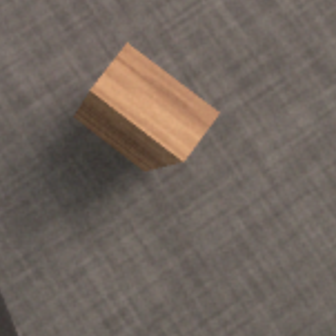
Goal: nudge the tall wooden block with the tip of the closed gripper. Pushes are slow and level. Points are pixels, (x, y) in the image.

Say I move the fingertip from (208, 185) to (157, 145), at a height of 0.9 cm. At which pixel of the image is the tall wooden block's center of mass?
(136, 115)

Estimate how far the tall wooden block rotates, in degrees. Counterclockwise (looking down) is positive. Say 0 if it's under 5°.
0
